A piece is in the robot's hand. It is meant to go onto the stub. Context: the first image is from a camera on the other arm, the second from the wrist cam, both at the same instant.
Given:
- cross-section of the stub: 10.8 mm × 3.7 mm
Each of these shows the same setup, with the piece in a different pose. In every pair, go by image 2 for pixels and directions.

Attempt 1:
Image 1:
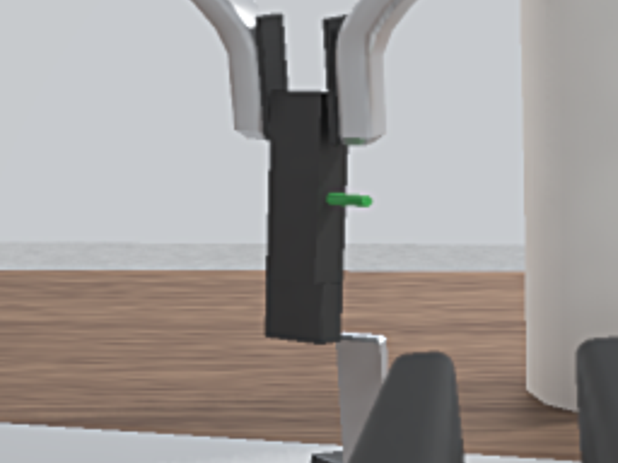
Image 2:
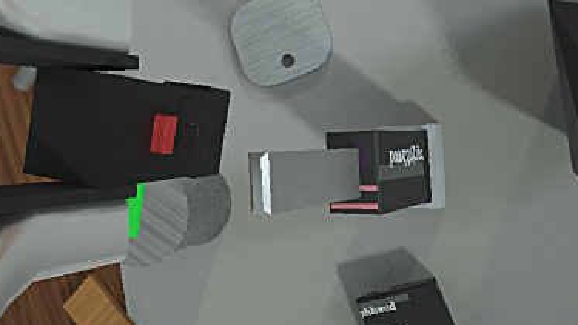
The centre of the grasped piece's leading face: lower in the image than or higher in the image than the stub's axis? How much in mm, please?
10 mm higher

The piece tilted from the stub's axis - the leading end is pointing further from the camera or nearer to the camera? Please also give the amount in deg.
13 degrees further

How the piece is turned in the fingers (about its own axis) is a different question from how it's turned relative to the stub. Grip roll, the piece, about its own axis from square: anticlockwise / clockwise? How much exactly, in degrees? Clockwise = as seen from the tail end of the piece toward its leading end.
8 degrees clockwise

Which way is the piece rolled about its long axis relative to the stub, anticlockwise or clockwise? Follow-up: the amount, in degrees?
11 degrees clockwise
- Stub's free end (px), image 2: [257, 183]

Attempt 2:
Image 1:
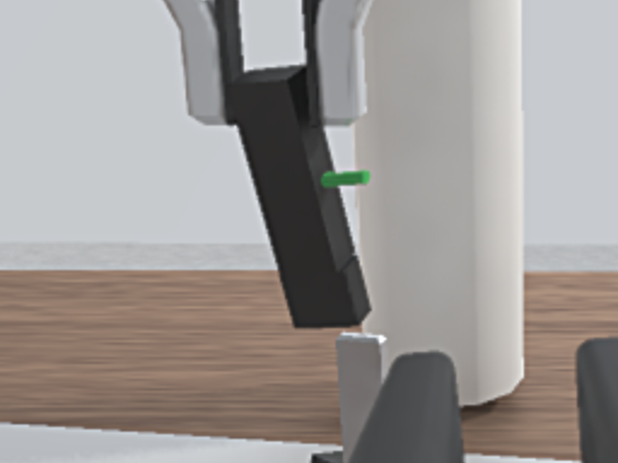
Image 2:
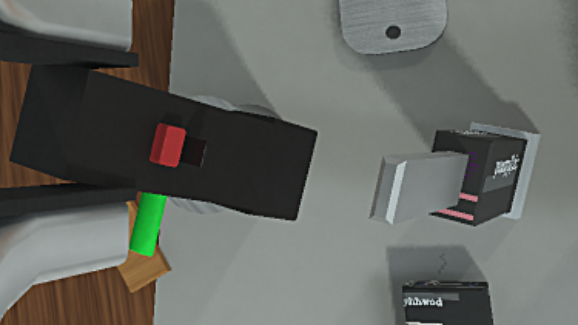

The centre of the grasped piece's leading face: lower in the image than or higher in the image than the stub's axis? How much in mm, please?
5 mm higher

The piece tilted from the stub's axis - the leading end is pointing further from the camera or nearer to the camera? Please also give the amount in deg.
6 degrees nearer

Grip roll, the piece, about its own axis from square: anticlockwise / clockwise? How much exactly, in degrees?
9 degrees clockwise

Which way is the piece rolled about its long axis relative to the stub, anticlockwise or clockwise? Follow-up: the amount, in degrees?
1 degree anticlockwise
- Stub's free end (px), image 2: [385, 190]

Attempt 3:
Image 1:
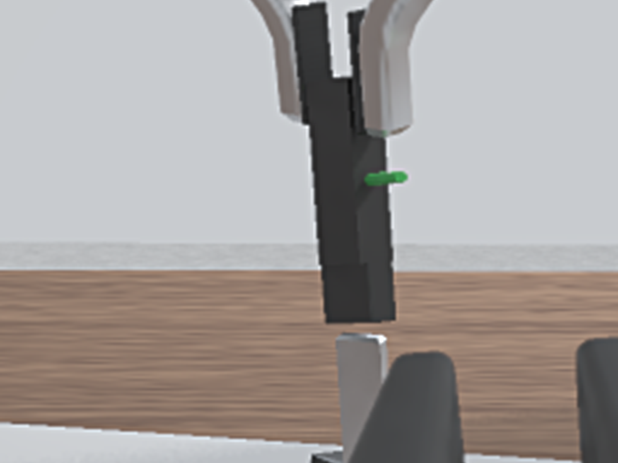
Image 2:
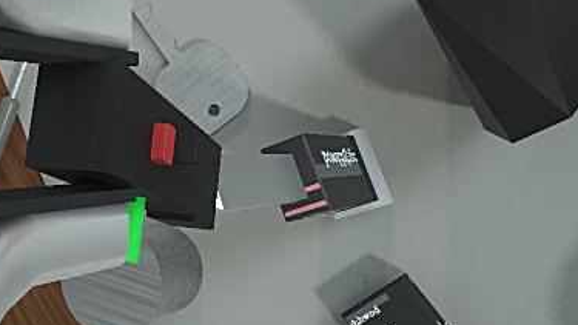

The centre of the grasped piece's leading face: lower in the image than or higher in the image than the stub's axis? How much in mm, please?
0 mm

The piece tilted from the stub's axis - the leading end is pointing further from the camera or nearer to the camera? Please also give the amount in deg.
12 degrees further

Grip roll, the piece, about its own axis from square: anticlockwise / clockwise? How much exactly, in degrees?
1 degree clockwise

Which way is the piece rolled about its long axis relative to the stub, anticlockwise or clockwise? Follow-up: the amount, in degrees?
22 degrees clockwise
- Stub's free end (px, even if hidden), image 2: [203, 184]
